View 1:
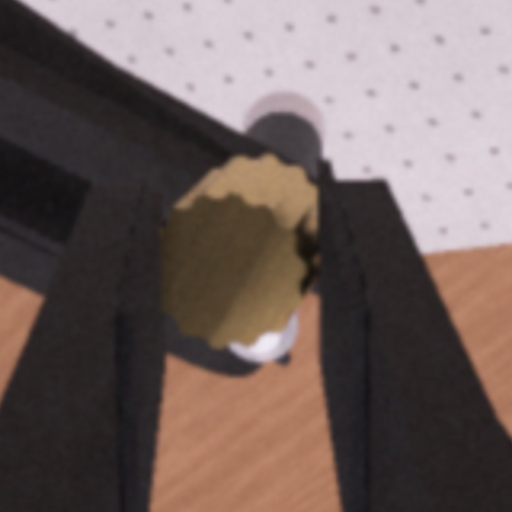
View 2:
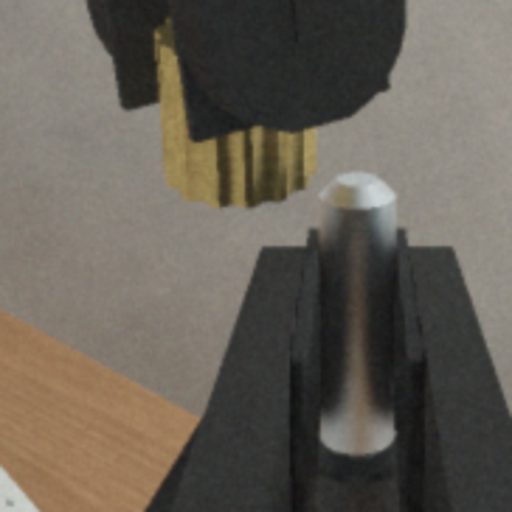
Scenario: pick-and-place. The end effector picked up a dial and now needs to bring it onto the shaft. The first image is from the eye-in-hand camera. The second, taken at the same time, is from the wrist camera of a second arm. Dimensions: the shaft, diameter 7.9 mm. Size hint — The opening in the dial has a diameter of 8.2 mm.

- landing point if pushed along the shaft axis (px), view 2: (241, 200)
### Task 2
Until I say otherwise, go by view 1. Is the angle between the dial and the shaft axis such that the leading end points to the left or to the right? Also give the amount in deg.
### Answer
10° right
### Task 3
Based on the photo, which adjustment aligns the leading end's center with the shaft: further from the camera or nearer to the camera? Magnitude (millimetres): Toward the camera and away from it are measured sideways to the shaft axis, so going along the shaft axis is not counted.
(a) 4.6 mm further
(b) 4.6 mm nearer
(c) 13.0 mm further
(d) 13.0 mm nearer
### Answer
c
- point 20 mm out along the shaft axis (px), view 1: (247, 426)
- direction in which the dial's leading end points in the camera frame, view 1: [0.22, -0.13, 0.97]
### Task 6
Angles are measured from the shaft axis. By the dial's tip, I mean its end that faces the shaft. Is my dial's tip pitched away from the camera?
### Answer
Yes.
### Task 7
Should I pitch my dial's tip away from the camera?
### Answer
No.
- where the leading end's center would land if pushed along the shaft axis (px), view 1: (262, 215)
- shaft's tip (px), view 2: (357, 179)
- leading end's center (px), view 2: (240, 169)
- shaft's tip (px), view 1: (258, 333)
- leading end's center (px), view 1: (260, 226)
